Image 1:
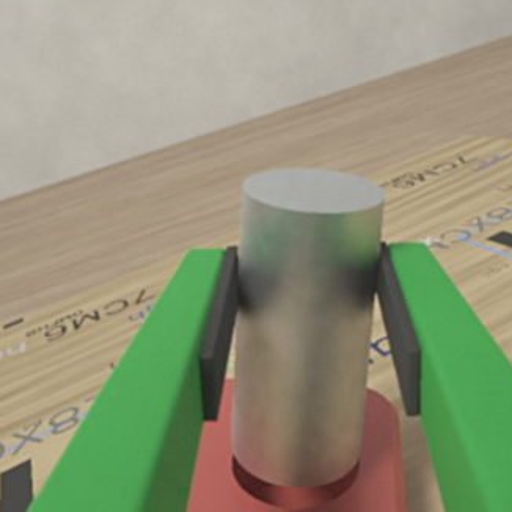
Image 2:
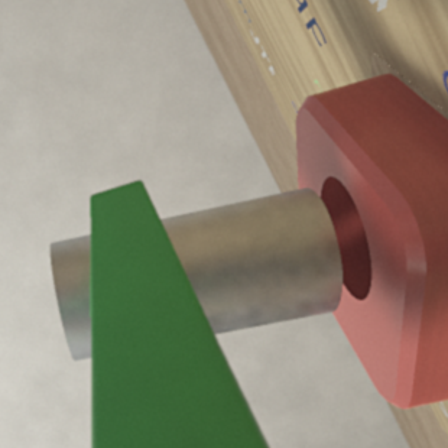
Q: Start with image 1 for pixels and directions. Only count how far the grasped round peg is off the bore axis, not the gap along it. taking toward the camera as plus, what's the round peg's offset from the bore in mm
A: +1.6 mm
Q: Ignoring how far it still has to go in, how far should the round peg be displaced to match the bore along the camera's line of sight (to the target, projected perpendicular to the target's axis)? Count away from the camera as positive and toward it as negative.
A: +1.6 mm
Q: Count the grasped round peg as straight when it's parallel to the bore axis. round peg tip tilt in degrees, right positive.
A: -3
